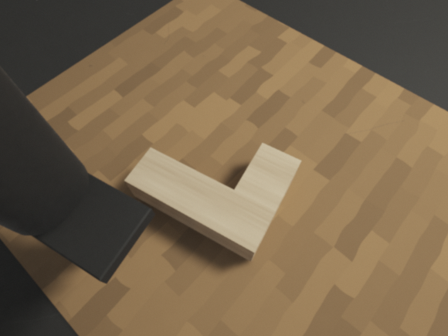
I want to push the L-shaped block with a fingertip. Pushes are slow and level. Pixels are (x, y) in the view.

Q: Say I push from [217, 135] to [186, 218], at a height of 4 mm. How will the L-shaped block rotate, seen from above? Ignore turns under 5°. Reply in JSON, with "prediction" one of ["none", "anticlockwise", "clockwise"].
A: {"prediction": "anticlockwise"}
